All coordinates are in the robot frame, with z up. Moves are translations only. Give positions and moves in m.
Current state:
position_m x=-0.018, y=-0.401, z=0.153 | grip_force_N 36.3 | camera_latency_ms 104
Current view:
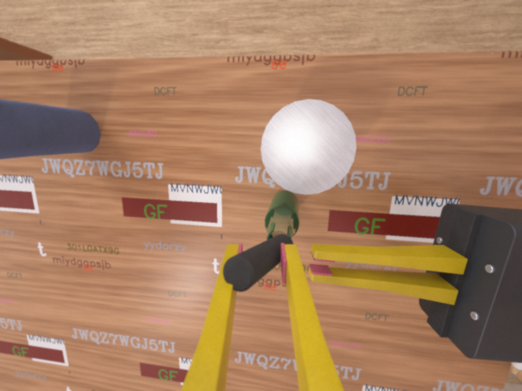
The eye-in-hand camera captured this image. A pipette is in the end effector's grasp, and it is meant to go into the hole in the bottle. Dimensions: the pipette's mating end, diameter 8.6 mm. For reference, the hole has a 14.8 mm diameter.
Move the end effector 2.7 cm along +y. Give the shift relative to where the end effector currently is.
x=0.000, y=0.027, z=0.000
